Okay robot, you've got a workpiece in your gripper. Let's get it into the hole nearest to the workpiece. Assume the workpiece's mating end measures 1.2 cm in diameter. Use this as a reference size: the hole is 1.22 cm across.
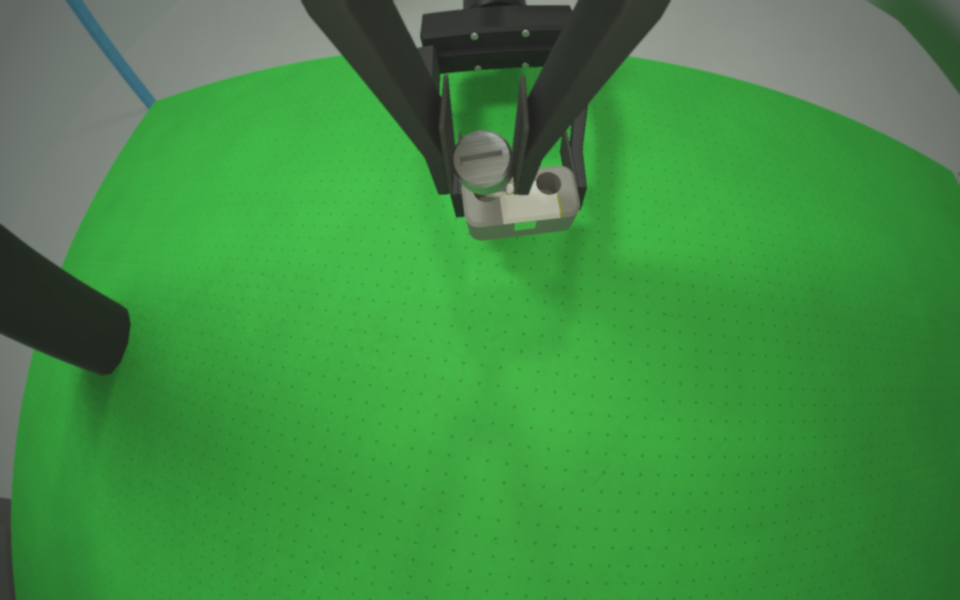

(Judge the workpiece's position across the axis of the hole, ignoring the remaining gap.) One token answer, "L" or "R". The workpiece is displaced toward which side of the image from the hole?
R

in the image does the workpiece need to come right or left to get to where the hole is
left

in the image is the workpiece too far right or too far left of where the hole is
too far right

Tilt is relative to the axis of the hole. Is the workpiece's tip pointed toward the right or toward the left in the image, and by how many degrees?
Toward the right, 6°

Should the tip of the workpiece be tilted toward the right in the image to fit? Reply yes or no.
no

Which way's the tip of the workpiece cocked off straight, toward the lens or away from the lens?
Away

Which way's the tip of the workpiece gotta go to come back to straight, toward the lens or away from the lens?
Toward

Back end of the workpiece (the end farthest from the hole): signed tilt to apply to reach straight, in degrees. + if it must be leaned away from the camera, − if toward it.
9°
